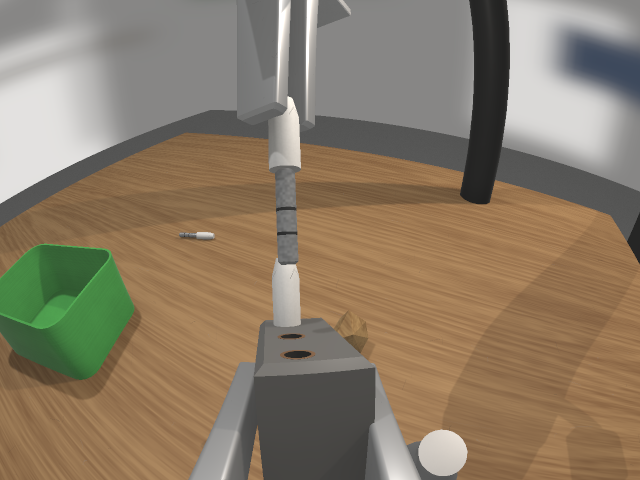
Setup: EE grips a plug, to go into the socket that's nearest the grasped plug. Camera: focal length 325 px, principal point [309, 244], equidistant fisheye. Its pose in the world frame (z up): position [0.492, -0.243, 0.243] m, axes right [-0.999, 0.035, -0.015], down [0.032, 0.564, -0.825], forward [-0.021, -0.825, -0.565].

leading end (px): [288, 264]
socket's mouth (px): [291, 336]
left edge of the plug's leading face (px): [281, 264]
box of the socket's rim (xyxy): [280, 334, 302, 338]
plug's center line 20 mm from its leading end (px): [285, 200]
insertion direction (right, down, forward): [0.03, 1.00, -0.06]
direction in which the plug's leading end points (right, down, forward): [0.04, 1.00, -0.05]
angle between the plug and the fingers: 1°
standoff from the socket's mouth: 22.6 mm
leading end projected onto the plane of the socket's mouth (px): [291, 336]
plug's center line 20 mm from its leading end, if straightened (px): [286, 200]

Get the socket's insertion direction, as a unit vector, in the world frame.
[0.00, 0.61, -0.79]

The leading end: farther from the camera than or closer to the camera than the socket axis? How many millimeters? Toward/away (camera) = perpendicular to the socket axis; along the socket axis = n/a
0.1 mm closer

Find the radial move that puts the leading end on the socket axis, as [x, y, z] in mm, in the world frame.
[-0.1, -0.1, -0.1]

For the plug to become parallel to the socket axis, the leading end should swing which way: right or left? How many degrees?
1° left

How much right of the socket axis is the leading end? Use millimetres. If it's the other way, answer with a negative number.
-0.1
